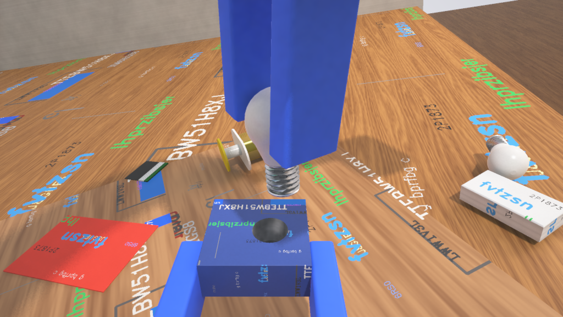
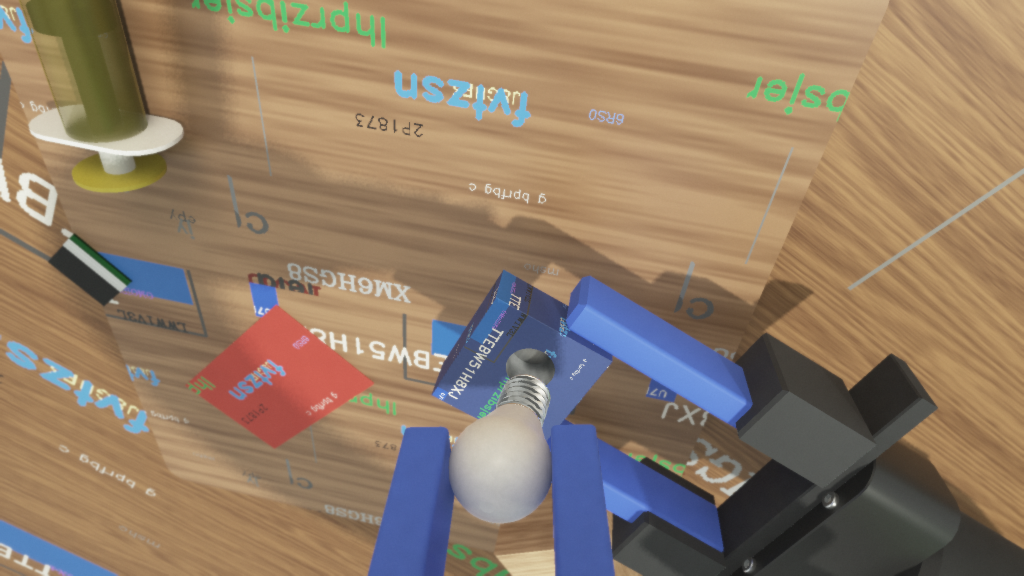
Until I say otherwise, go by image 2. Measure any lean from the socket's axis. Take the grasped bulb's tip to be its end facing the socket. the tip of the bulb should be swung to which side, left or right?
left

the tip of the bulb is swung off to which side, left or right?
right

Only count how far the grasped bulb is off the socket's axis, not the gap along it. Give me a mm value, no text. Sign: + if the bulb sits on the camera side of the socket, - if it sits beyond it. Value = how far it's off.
5.4

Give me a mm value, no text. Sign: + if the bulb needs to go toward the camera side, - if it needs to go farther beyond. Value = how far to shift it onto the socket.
-5.4
